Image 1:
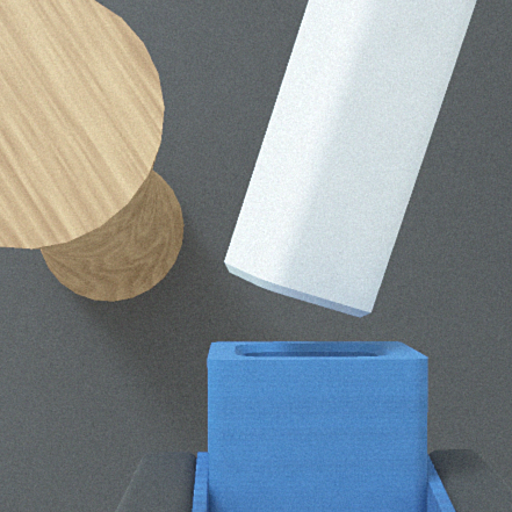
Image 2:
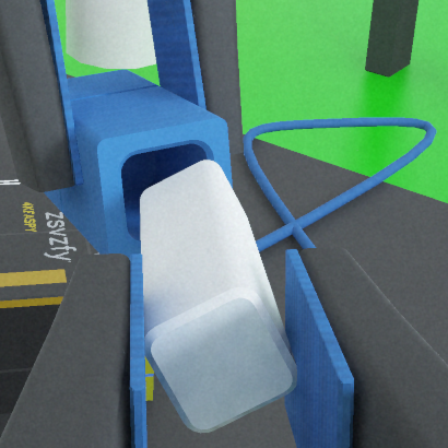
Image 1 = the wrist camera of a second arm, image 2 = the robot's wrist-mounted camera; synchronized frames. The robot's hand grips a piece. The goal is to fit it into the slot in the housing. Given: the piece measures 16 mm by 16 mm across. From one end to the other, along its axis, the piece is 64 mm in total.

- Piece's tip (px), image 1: (294, 294)
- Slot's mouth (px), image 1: (311, 349)
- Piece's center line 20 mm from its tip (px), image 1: (344, 140)
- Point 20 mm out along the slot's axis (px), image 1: (311, 187)
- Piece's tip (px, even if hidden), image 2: (194, 211)
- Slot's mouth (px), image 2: (169, 194)
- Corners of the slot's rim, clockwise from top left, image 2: (120, 158), (207, 141), (215, 227), (130, 246)
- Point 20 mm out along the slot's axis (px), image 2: (210, 225)
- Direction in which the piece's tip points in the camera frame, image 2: [-0.04, -0.24, 0.97]
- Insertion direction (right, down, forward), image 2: [-0.35, -0.22, 0.91]
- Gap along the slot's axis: 6.8 mm
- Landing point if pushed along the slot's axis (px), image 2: (180, 200)
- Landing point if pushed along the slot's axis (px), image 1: (294, 348)

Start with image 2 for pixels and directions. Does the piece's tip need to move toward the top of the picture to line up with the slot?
Yes

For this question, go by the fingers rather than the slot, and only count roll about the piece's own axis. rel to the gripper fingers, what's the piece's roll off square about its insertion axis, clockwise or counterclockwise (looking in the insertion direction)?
counterclockwise

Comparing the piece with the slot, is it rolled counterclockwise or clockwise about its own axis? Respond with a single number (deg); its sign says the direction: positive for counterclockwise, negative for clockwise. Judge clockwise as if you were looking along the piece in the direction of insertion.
21.8

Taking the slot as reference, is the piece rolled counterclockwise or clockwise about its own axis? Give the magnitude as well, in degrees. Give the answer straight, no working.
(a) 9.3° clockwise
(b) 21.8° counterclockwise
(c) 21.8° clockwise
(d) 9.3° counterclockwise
b

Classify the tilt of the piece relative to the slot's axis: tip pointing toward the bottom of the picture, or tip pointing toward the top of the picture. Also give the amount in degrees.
0.0°

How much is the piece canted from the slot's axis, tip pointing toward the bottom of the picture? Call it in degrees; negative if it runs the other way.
0.0

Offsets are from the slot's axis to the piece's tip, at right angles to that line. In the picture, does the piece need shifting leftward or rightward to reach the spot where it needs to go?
It needs shifting leftward.

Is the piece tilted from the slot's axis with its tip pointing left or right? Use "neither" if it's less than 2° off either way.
Right

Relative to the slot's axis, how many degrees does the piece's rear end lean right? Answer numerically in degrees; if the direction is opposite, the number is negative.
-18.3

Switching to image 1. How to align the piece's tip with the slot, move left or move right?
Right

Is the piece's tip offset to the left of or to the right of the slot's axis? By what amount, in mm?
Left, 2.2 mm

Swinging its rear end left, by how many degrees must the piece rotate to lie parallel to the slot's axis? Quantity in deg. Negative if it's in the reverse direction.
18.3
